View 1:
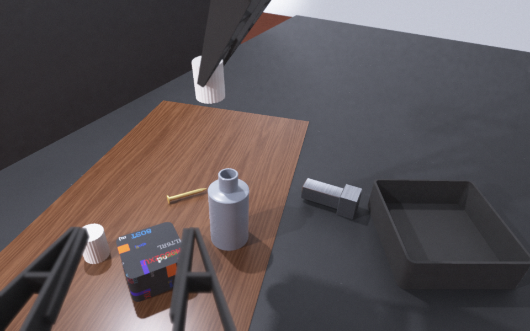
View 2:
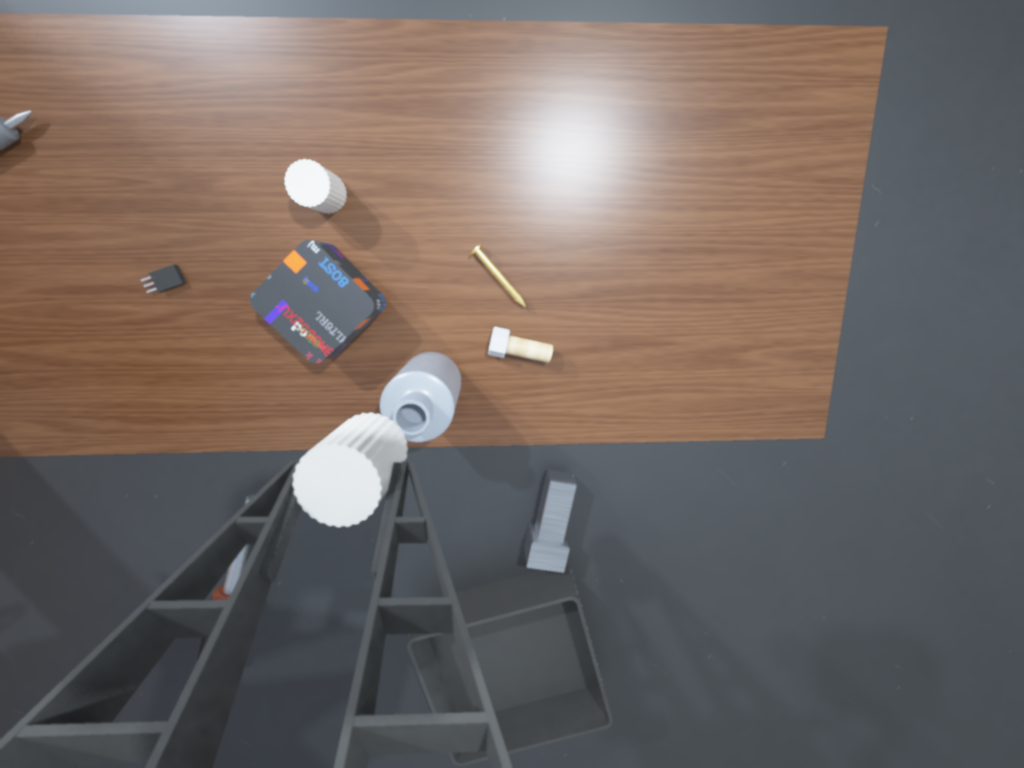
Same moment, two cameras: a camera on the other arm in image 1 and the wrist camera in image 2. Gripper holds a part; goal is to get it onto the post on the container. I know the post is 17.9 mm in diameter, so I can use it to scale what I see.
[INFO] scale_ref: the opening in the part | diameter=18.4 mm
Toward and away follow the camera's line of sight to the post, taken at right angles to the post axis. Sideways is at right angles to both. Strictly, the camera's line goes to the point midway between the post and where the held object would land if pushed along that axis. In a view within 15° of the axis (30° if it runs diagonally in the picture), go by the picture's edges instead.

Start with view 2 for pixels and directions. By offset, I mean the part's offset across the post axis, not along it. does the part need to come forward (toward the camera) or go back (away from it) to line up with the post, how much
back, 11.2 mm
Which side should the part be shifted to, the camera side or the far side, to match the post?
The far side, 11.2 mm.
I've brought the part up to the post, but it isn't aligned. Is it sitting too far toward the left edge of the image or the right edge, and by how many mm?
The left edge, 6.9 mm
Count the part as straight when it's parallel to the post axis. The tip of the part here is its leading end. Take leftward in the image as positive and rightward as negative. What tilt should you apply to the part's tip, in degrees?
3°
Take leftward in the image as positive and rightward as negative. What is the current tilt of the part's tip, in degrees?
-3°
